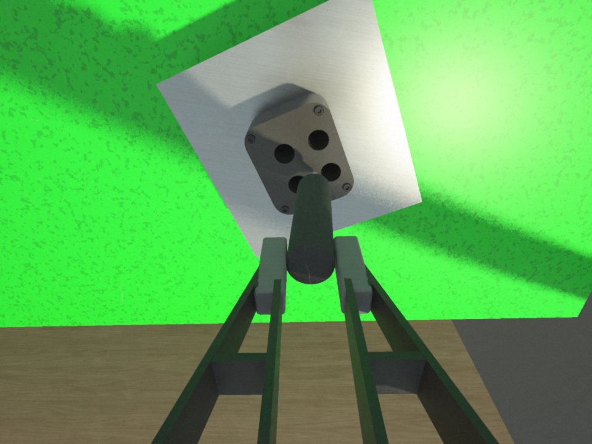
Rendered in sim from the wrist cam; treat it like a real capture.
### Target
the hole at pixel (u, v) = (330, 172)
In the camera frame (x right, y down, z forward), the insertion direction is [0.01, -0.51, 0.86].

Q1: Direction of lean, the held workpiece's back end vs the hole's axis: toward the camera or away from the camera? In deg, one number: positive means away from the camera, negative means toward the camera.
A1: -3

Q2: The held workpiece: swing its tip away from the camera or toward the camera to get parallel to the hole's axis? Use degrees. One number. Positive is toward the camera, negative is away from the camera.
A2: 3

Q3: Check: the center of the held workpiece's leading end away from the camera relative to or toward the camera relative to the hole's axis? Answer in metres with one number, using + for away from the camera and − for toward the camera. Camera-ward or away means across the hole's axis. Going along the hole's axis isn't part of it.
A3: -0.0026

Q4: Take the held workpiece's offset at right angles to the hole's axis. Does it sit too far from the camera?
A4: No.

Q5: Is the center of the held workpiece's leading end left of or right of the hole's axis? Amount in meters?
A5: left, 0.0095 m
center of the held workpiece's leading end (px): (314, 173)
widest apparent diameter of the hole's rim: 20 px
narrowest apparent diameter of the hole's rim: 19 px
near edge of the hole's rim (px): (329, 163)
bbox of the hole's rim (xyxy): [320, 162, 340, 181]
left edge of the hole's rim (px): (320, 174)
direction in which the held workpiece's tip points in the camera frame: [0.07, -0.48, 0.88]
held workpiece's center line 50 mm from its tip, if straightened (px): (319, 215)
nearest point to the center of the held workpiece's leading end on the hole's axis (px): (331, 174)
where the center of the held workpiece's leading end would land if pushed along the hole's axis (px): (314, 171)
